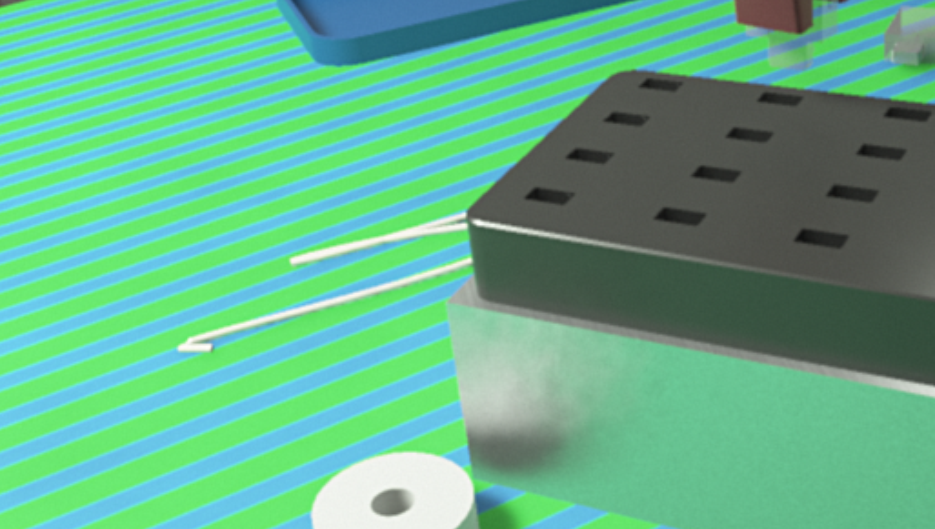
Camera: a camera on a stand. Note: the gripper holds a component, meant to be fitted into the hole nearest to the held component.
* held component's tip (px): [790, 66]
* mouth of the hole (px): [780, 99]
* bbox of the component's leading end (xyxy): [770, 61, 811, 70]
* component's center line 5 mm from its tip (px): [791, 48]
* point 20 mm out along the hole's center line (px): [778, 33]
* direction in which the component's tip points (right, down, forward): [0.04, 0.93, 0.37]
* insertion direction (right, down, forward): [0.09, 0.87, 0.48]
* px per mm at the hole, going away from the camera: 1.5
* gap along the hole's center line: 10.6 mm
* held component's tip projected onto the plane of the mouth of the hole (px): [792, 100]
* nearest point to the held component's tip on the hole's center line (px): [779, 64]
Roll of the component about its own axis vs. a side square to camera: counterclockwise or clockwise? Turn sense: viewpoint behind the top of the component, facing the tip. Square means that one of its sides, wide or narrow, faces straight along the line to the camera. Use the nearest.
clockwise
